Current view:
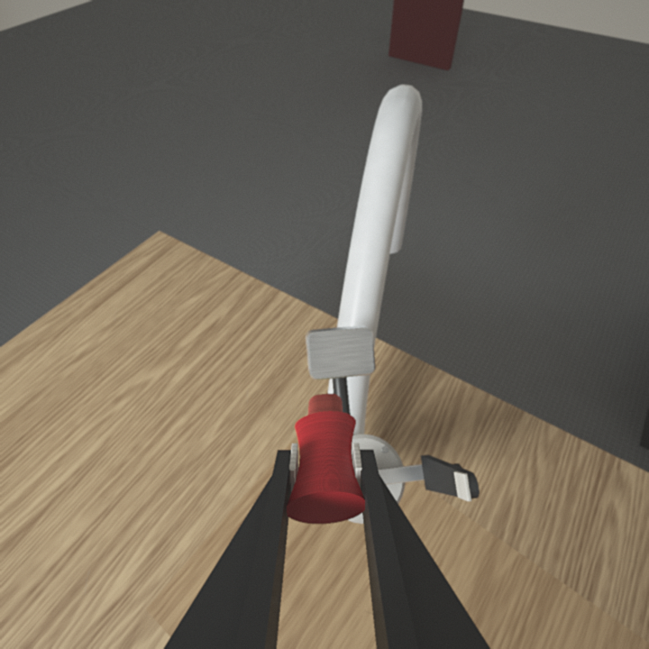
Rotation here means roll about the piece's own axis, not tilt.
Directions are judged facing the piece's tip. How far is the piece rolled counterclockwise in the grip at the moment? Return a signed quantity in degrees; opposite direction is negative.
-5.9
